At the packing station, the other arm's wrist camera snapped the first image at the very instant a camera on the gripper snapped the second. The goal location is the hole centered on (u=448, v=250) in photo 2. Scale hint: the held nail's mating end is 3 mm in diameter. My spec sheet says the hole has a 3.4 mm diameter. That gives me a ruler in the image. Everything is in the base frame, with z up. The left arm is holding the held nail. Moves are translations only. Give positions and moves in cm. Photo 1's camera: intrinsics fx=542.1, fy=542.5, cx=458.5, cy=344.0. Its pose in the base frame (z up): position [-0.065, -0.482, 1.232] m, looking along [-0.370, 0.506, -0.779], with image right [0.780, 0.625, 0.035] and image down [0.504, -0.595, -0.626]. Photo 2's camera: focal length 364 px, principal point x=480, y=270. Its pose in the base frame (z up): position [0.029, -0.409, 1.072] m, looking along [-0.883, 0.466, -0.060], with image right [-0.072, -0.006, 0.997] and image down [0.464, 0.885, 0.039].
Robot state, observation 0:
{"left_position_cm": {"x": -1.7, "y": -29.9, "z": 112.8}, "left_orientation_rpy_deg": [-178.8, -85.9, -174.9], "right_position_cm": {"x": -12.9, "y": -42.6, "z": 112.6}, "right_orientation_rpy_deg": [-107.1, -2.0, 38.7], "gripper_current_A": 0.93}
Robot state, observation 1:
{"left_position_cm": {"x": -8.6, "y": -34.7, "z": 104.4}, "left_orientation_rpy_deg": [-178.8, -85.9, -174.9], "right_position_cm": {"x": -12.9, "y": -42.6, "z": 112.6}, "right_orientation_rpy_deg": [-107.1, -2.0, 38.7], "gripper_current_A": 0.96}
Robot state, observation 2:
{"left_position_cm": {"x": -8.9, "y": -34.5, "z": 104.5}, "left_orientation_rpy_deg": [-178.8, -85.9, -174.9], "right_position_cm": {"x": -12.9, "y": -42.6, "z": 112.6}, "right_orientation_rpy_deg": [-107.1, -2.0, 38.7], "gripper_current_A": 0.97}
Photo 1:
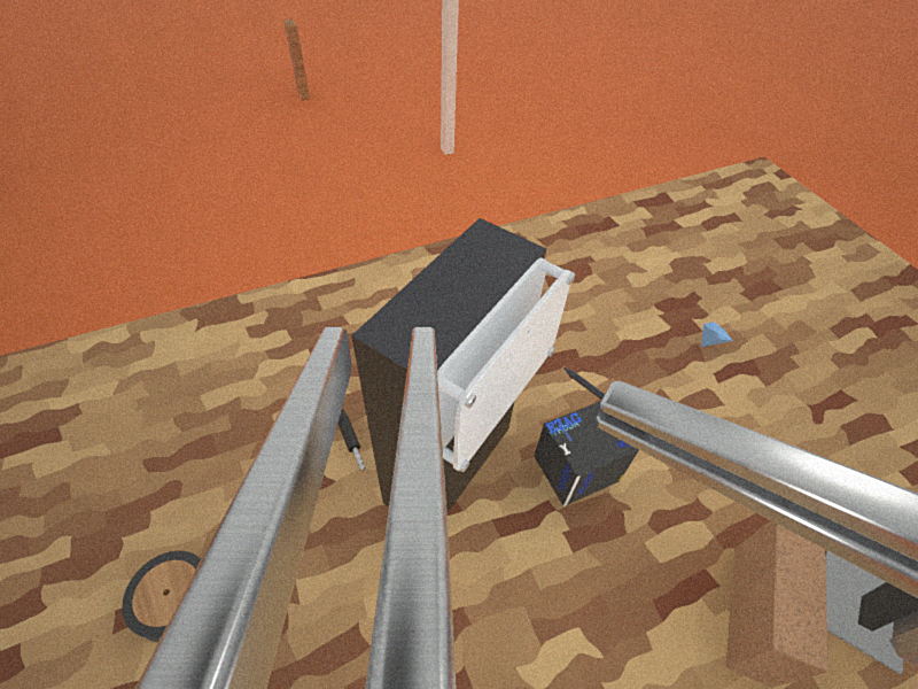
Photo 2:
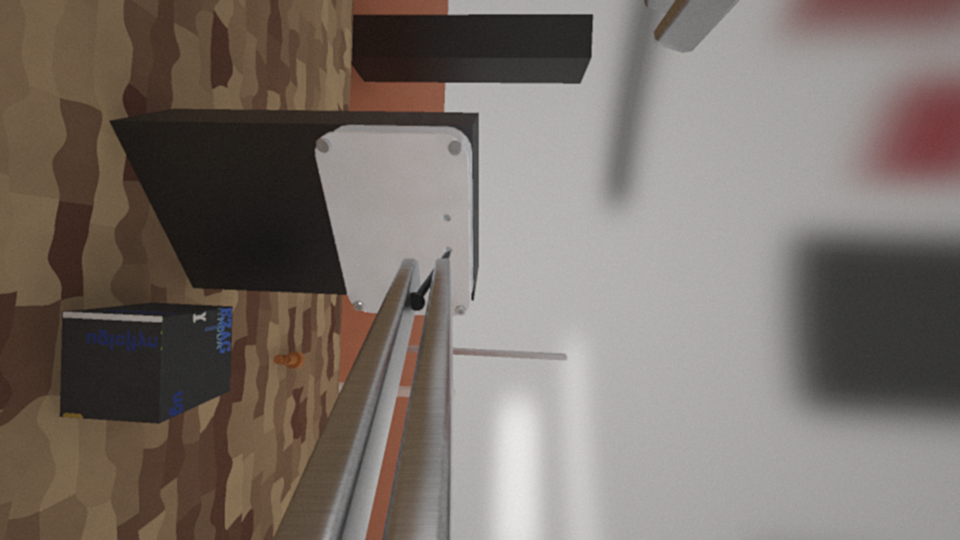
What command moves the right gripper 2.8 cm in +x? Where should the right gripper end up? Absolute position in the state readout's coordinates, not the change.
{"x": -10.1, "y": -42.6, "z": 112.6}

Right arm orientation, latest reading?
[-107.1, -2.0, 38.7]

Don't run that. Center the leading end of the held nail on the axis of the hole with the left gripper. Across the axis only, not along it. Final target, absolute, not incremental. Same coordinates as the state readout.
{"x": -9.0, "y": -33.3, "z": 104.0}
